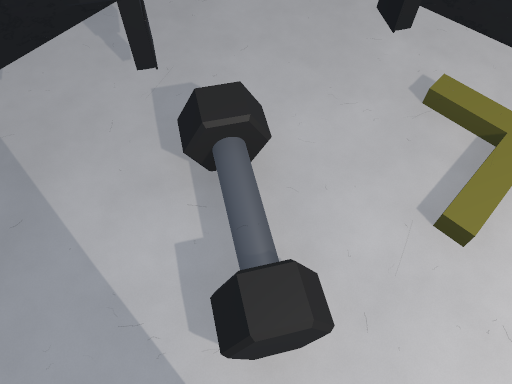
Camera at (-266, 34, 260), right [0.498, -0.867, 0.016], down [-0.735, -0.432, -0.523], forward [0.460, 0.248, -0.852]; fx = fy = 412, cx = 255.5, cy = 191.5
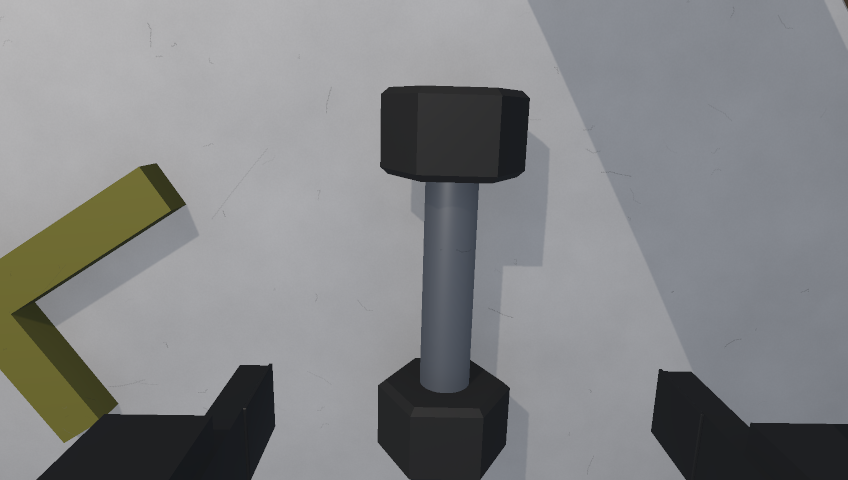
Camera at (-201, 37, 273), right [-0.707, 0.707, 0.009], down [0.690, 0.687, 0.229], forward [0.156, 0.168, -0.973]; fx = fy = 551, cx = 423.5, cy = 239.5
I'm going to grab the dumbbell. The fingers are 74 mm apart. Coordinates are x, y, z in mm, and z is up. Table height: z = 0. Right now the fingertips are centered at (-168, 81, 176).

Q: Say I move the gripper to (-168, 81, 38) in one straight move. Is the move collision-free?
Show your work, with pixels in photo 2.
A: Path of the gripper's tip: (465, 397) to (439, 237)
Height above the table: 176 mm to 38 mm
Nothing is in the way.
Answer: Yes.

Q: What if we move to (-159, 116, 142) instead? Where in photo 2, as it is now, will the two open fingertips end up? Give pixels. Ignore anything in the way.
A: (381, 436) and (656, 439)

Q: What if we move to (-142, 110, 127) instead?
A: (328, 431) and (577, 435)

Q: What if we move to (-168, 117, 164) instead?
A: (406, 466) and (729, 470)

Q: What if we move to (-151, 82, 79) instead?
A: (311, 293) and (510, 296)
